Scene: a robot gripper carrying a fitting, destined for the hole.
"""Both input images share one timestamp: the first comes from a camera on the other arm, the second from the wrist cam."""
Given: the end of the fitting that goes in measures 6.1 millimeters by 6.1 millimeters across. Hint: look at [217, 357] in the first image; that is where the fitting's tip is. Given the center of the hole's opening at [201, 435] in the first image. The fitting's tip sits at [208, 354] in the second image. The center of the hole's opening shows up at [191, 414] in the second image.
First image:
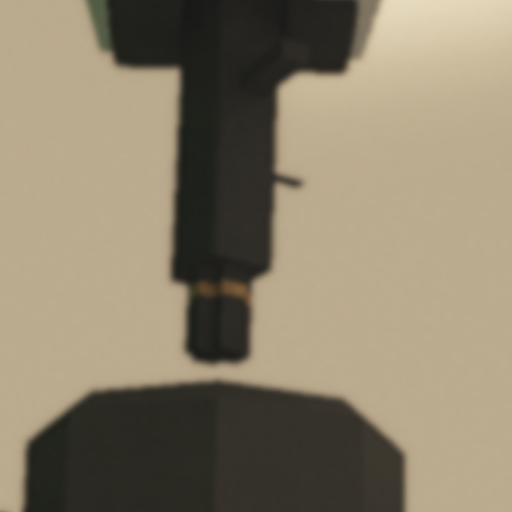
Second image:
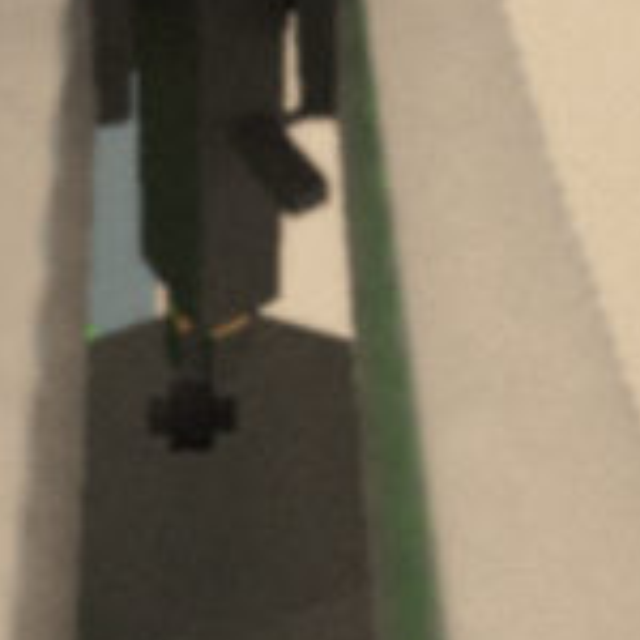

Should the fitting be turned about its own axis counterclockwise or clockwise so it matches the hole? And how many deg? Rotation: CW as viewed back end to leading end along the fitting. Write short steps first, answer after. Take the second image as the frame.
Across its leading end, its midline runs from [173, 371] to [243, 338]
Matched to the hole, that would run from [168, 355] to [249, 353]
So it's rolled about 29° counterclockwise
Answer: clockwise, 29°
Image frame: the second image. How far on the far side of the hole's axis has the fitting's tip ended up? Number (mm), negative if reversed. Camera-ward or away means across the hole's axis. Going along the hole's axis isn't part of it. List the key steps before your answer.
The second image: leading end at [208, 354], hole at [191, 414]
The first image: leading end at [217, 357], hole at [201, 435]
Let g be the gap along the axis, d the offset away from the second image's camera, and s the offset to the right in the second image
s ≈ 1.4 mm
In the second image it looks 4.2 mm out along the axis: 0.64 g + 0.77 d = 4.2
In the first image it looks 7.8 mm out along the axis: 0.97 g - 0.24 d = 7.8
Solving: g = 7.8 mm, d = -1.0 mm
Answer: -1.0
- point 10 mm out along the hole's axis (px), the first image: [203, 338]
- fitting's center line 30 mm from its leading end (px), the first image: [228, 76]
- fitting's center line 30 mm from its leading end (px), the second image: [210, 48]
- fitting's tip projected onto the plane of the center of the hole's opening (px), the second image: [209, 423]
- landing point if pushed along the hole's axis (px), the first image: [215, 433]
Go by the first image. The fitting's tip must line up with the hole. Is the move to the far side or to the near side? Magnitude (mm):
far side, 0.9 mm
